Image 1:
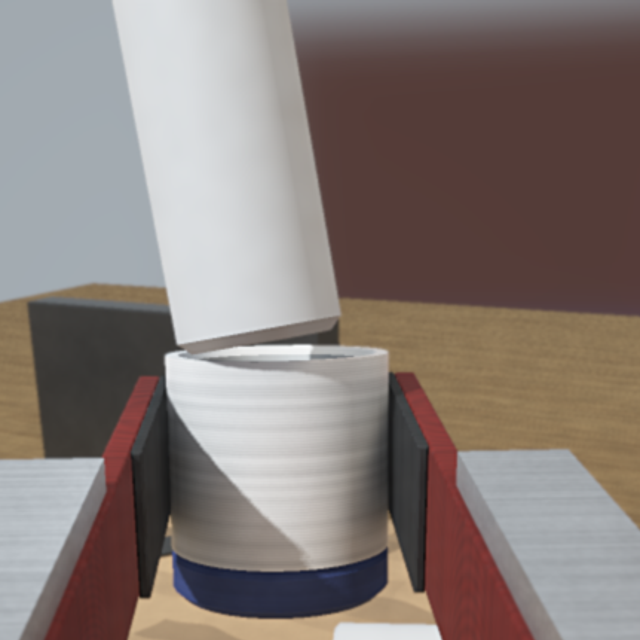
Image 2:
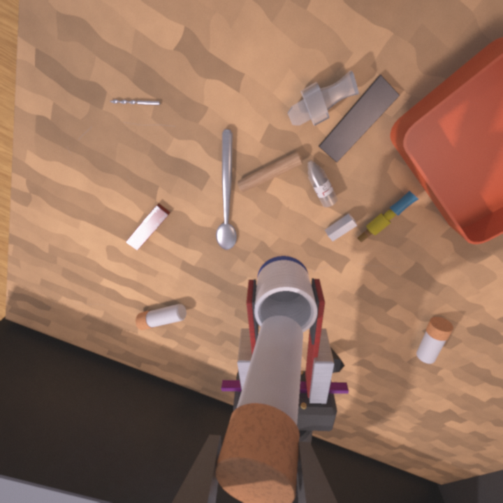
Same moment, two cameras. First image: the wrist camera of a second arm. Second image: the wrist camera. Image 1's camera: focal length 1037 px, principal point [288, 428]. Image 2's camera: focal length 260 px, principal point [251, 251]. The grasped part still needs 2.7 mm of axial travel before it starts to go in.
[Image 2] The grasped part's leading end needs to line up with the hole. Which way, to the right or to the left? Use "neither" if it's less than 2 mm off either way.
right
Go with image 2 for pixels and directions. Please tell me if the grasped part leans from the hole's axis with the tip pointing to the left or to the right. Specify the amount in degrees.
9 degrees right
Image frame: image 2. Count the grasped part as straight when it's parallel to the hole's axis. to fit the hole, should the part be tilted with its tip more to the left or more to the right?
left
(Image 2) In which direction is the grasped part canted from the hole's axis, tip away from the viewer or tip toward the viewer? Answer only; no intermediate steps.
away
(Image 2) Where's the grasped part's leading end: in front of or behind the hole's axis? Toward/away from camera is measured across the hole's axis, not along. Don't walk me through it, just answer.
behind
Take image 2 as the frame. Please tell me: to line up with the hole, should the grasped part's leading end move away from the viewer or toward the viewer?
toward
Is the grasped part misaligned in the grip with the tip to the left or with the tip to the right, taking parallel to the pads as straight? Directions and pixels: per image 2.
right
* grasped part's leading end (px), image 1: [261, 342]
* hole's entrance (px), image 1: [276, 353]
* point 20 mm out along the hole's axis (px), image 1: [274, 236]
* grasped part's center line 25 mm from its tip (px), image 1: [233, 187]
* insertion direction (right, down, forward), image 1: [0.02, 0.99, 0.14]
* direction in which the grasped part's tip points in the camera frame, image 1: [0.18, 0.98, 0.10]
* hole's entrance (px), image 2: [285, 313]
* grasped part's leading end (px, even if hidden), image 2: [281, 331]
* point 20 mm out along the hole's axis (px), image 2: [287, 336]
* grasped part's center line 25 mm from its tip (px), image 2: [276, 361]
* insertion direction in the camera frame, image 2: [0.06, -0.44, 0.89]
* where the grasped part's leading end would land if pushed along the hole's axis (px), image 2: [281, 328]
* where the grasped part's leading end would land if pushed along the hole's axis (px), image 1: [261, 358]
